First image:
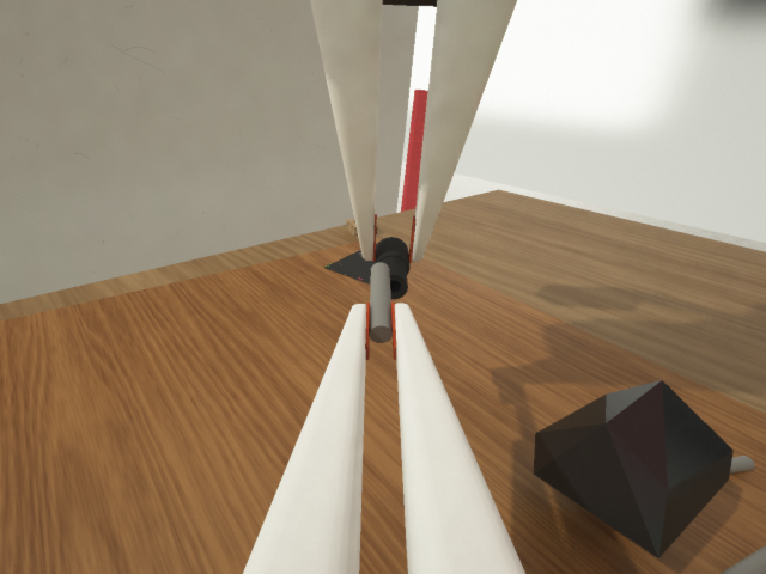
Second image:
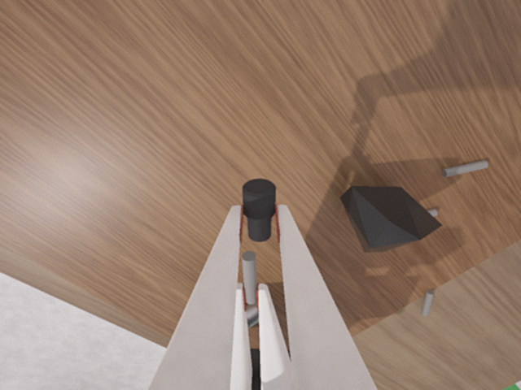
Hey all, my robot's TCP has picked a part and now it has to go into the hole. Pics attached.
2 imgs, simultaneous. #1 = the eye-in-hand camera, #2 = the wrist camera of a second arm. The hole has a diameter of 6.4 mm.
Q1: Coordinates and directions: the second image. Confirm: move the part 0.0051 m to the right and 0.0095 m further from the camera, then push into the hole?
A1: Yes. It's already straight, so go ahead.
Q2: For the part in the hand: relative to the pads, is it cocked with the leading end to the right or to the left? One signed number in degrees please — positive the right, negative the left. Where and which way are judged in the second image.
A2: 0
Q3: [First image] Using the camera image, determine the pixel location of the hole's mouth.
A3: [392, 287]
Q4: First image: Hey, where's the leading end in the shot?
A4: [380, 270]
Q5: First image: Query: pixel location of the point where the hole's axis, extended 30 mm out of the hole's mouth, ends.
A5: [395, 349]
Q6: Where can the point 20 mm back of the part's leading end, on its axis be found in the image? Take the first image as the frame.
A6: [380, 308]
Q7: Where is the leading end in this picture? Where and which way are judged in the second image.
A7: [248, 255]
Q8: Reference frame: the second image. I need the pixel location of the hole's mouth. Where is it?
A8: [259, 233]
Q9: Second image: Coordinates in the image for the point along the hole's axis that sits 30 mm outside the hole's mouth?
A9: [260, 276]
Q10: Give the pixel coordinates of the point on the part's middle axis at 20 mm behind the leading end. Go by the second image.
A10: [250, 285]
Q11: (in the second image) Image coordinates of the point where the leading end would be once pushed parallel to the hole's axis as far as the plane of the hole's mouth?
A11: [248, 249]
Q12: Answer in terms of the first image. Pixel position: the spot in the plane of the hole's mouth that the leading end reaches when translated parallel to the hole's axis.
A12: [380, 263]
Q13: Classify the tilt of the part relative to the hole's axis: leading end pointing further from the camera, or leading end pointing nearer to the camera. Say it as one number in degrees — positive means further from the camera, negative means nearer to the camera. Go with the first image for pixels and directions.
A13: 0
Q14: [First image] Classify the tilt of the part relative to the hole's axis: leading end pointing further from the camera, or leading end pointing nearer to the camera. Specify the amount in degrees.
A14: 0°
